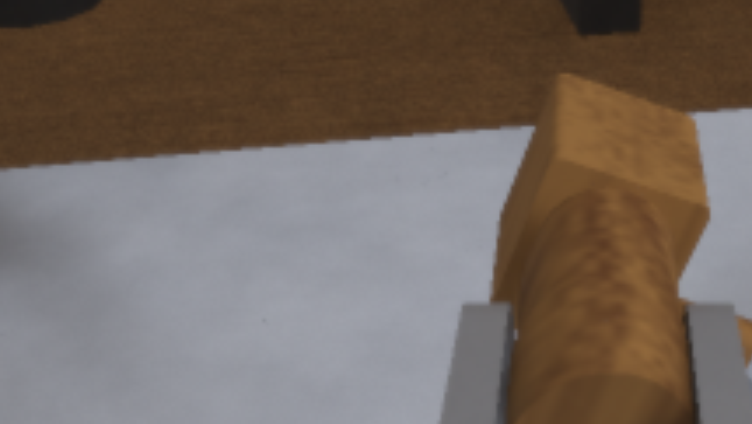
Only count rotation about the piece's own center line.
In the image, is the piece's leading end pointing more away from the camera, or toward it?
away
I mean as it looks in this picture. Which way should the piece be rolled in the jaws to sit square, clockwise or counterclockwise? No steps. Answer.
counterclockwise
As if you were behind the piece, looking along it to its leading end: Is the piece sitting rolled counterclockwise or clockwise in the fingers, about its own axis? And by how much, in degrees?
21 degrees clockwise
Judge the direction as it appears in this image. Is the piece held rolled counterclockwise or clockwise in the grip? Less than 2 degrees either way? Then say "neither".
clockwise
